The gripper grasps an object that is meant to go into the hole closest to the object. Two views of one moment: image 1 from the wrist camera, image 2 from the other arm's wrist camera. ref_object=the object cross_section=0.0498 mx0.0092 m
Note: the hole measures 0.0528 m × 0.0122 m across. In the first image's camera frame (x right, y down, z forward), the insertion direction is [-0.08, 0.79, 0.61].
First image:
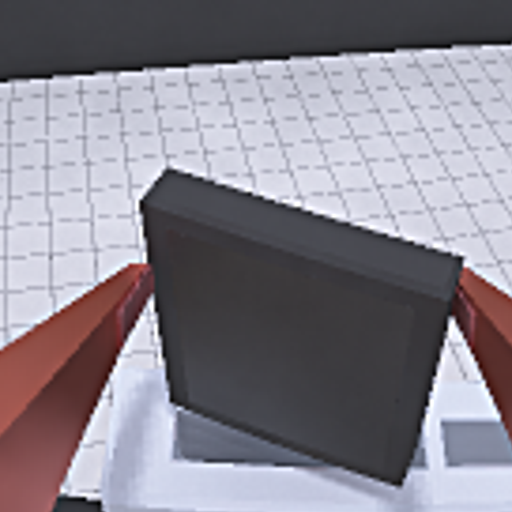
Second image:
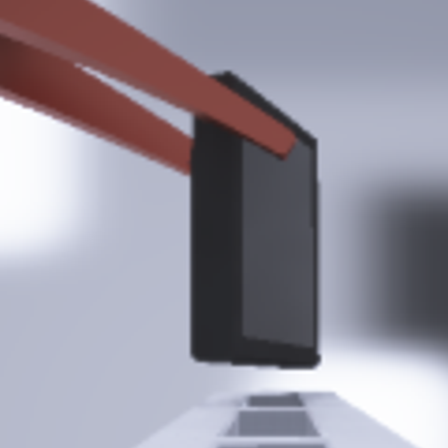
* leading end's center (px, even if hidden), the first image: (291, 431)
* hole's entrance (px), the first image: (300, 440)
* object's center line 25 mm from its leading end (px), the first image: (293, 361)
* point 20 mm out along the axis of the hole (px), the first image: (309, 389)
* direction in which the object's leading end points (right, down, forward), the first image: [-0.03, 0.79, 0.61]
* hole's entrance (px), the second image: (273, 398)
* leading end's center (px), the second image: (262, 365)
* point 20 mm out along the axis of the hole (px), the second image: (272, 307)
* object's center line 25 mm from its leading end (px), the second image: (262, 254)
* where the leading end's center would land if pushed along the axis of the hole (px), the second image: (263, 398)
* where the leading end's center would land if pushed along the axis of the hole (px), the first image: (288, 449)
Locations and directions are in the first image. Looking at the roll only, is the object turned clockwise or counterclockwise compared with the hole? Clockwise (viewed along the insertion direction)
clockwise
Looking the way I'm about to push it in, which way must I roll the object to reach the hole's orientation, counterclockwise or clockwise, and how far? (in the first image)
Counterclockwise, 22.6°.
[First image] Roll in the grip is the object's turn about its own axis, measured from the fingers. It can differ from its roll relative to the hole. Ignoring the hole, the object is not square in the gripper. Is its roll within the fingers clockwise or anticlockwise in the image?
Clockwise
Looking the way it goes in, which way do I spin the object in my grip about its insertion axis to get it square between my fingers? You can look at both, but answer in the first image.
Counterclockwise
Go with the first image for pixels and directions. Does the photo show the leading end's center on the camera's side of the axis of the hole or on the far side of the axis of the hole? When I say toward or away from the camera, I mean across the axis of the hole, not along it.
camera's side
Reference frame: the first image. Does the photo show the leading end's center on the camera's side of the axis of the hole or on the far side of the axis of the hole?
camera's side
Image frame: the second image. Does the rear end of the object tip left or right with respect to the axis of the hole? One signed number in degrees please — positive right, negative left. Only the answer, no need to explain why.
0.1
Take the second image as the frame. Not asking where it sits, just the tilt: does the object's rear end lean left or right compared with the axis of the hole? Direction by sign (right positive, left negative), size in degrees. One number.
0.1
